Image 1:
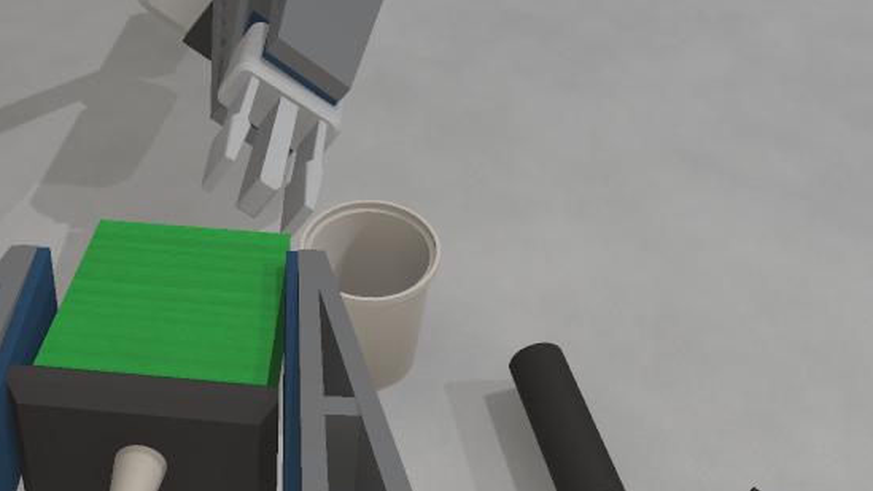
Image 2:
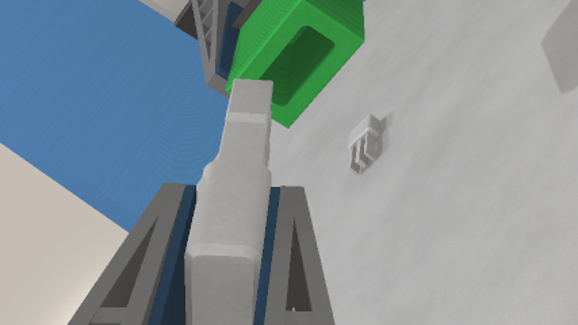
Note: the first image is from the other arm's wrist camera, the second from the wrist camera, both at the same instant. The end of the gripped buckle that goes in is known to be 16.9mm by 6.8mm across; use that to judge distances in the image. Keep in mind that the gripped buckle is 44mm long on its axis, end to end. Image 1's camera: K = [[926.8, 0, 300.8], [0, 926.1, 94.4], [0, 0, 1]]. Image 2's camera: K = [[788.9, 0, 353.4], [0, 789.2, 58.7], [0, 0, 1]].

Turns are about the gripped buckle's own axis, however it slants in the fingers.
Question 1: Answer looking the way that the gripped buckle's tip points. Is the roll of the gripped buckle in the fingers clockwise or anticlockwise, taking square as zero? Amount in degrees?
Clockwise, 2.8°
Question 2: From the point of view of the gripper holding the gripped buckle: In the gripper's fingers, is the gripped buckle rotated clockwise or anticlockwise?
Clockwise
